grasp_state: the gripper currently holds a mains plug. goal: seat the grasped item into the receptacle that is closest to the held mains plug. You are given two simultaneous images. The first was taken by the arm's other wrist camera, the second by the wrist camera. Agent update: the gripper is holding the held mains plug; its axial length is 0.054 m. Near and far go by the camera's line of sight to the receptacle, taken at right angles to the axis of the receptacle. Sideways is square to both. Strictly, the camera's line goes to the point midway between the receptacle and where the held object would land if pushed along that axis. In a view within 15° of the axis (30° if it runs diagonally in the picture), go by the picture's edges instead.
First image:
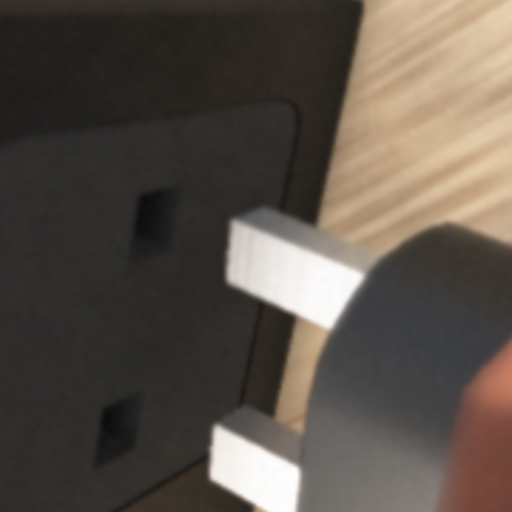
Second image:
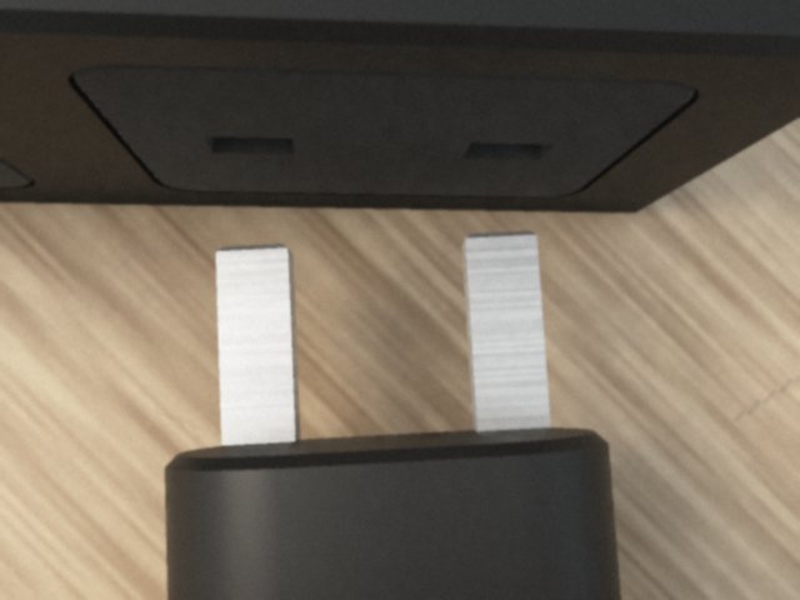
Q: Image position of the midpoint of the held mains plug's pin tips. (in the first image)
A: [232, 344]
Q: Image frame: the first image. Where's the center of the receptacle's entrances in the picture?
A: [136, 329]
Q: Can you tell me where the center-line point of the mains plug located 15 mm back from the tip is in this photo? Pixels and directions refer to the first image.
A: [357, 404]
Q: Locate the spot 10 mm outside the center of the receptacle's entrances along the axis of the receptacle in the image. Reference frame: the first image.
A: [216, 374]
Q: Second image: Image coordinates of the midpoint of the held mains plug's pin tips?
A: [376, 241]
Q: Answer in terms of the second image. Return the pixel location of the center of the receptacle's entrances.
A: [381, 148]
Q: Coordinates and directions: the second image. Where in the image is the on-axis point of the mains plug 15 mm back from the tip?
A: [385, 408]
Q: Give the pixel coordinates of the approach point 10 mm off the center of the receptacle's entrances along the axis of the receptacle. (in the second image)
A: [380, 264]
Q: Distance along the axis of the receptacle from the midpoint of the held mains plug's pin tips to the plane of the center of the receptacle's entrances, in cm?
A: 0.72 cm
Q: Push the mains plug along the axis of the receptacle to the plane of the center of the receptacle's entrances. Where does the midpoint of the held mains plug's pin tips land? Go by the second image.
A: [377, 163]
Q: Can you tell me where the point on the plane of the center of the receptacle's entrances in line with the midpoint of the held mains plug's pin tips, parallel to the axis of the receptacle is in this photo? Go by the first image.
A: [178, 314]
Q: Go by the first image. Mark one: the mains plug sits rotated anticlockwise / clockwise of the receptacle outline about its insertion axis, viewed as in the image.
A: anticlockwise
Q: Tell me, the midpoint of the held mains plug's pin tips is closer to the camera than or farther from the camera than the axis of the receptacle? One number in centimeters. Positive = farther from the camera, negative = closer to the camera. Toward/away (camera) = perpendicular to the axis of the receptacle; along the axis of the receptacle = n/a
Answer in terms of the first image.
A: +0.38
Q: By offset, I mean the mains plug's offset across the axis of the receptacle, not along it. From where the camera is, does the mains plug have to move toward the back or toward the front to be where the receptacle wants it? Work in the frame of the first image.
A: front
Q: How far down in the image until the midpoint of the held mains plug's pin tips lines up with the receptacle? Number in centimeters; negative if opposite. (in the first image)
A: +0.30
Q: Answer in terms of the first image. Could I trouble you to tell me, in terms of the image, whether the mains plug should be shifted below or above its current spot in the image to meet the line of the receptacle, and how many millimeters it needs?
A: Below, 3.0 mm
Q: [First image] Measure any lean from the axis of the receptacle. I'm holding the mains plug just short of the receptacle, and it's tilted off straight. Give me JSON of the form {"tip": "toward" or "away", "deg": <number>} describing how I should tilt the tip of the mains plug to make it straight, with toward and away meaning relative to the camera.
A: {"tip": "toward", "deg": 2}
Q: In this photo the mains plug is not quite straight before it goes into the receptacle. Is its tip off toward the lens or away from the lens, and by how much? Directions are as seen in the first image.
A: Away from the lens, 2°
